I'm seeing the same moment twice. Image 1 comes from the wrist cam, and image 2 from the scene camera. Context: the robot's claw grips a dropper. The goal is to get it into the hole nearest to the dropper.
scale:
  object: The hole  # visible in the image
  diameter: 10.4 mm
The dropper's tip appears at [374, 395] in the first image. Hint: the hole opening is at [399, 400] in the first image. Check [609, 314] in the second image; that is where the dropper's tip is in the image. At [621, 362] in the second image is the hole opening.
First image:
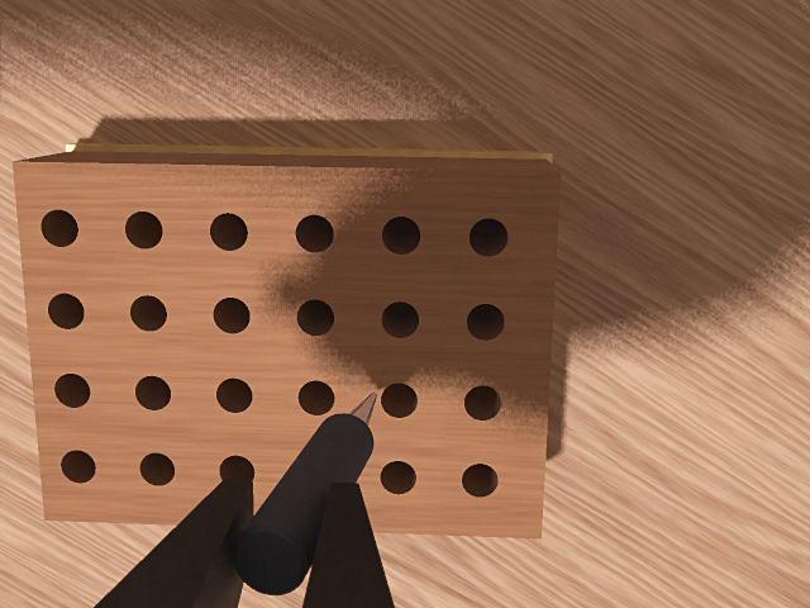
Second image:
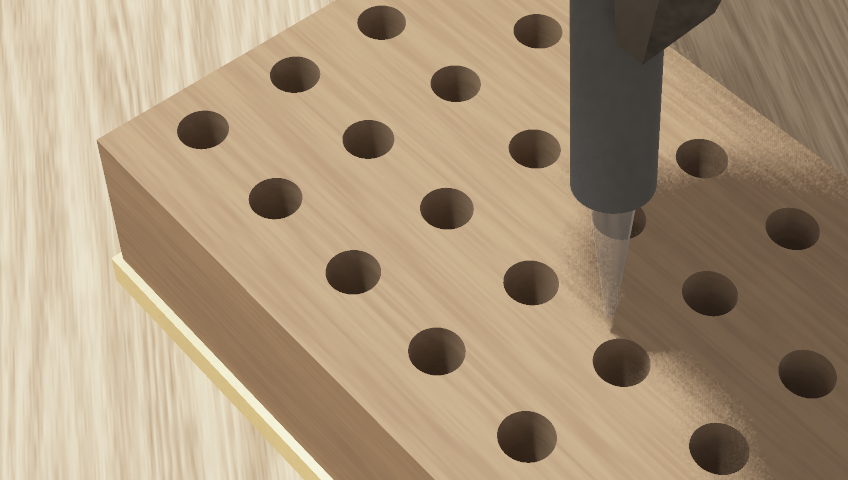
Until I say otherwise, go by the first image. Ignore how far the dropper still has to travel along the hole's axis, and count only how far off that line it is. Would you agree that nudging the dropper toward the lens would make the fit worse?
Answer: Yes

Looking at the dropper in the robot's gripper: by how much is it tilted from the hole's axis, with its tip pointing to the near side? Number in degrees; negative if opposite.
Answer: 1

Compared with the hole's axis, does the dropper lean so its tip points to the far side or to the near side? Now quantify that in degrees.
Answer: near side, 1 deg

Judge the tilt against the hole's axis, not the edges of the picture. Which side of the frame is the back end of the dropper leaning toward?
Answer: Left

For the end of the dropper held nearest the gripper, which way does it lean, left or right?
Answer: left
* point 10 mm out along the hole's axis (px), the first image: [397, 413]
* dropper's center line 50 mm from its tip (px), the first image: [327, 469]
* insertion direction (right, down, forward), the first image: [0.05, -0.24, 0.97]
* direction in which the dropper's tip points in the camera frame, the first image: [0.18, -0.23, 0.96]
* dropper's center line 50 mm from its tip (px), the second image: [615, 107]
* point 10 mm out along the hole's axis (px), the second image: [628, 330]
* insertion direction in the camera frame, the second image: [-0.01, 0.62, 0.79]
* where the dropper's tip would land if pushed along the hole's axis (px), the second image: [607, 329]
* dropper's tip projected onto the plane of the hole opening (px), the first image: [375, 389]

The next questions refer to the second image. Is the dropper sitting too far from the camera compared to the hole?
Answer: Yes

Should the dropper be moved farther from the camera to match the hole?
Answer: No
